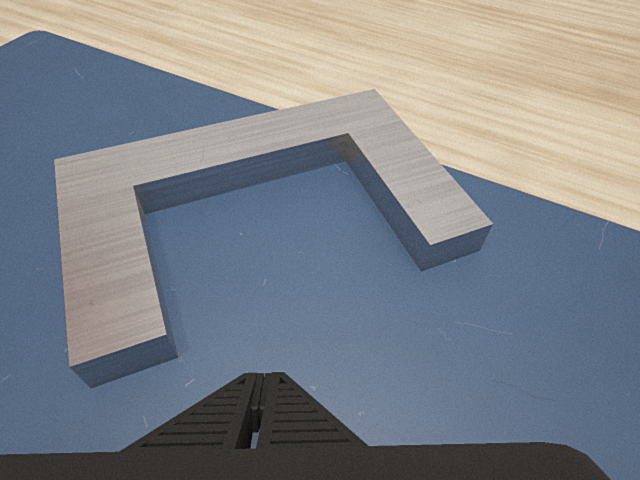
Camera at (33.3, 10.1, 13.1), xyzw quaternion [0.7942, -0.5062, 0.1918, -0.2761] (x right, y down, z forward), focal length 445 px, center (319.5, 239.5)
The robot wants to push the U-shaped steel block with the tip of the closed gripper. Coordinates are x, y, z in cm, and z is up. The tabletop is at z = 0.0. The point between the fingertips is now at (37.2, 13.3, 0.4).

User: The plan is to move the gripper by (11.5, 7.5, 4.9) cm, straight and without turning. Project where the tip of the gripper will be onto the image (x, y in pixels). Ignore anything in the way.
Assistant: (230, 2)

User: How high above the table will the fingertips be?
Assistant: 5.3 cm

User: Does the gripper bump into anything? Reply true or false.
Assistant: false

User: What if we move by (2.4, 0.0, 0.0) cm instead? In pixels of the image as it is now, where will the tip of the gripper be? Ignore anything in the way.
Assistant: (300, 318)

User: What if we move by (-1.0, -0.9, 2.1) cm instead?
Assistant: (272, 403)

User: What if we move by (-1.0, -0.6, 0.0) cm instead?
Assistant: (265, 425)

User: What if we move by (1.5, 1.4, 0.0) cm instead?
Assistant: (249, 322)

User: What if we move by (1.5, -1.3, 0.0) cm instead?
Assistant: (326, 356)

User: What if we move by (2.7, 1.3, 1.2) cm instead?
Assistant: (267, 276)

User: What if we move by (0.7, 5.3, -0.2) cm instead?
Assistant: (135, 300)
